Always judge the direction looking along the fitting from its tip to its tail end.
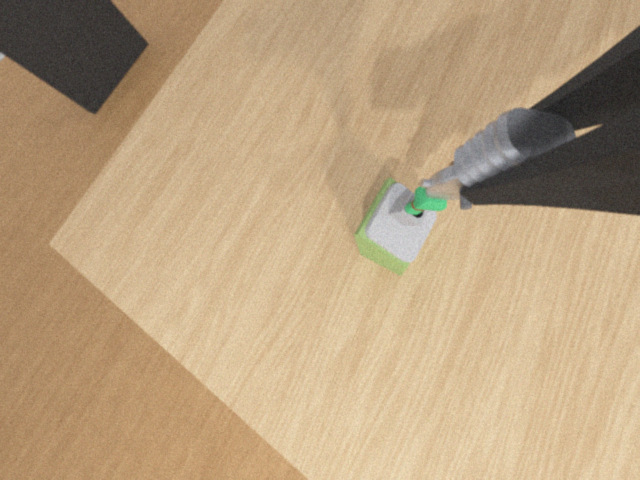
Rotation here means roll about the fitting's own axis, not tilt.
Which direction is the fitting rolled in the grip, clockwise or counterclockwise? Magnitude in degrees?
Clockwise, 26.3 deg
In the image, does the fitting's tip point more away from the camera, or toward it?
Away
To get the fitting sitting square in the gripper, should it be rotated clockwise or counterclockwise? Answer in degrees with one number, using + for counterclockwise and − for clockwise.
+26.3
